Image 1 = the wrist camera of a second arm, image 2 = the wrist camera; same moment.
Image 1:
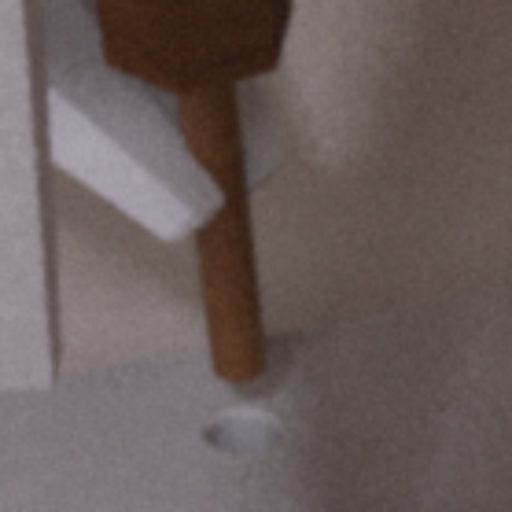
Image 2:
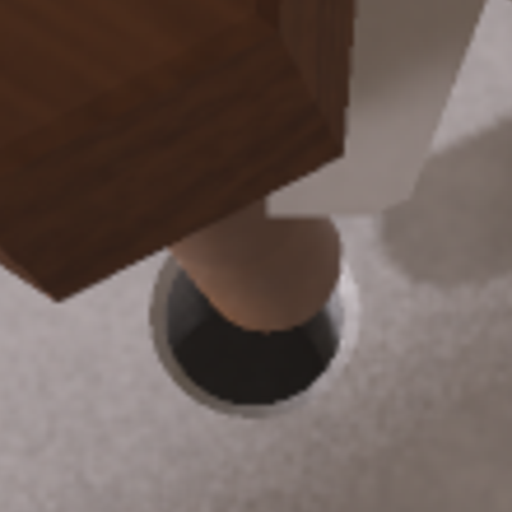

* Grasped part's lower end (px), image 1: (240,369)
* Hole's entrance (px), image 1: (242,430)
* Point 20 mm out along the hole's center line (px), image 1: (240,250)
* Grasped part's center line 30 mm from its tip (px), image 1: (208,108)
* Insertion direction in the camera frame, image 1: [0.01, 0.75, 0.66]
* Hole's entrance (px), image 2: (254,314)
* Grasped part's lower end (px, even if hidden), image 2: (272,262)
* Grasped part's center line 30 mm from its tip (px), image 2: (130,57)
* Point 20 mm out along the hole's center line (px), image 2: (267,194)
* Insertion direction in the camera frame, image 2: [0.04, 0.07, 1.00]
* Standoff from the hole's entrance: 7 mm
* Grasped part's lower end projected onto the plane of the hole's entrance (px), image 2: (268,299)
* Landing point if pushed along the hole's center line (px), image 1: (240,426)
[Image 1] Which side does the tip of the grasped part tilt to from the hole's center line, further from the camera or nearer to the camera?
Further
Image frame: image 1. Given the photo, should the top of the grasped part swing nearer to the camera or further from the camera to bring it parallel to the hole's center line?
Further
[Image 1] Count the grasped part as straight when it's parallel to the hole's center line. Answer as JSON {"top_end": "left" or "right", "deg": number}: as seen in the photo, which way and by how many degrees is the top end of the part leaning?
{"top_end": "left", "deg": 5.0}
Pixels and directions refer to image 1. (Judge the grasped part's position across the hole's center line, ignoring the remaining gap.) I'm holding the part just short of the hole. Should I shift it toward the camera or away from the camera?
I should shift it toward the camera.
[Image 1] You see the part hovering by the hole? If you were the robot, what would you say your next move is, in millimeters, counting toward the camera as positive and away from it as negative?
+1 mm
